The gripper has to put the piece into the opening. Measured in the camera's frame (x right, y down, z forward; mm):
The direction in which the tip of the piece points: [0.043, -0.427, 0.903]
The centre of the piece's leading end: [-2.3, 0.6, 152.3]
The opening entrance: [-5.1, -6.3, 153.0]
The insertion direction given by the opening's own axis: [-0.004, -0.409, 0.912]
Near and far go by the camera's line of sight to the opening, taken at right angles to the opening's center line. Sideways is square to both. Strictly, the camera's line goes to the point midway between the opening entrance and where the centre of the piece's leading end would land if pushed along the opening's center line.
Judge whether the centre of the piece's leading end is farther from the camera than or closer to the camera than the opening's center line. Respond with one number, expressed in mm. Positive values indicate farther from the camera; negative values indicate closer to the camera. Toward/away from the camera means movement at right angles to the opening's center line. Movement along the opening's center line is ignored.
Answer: 5.9
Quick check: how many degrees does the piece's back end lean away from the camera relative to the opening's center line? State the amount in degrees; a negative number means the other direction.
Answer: 1
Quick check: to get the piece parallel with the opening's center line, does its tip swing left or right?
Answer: left
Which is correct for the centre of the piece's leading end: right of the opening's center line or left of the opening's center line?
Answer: right
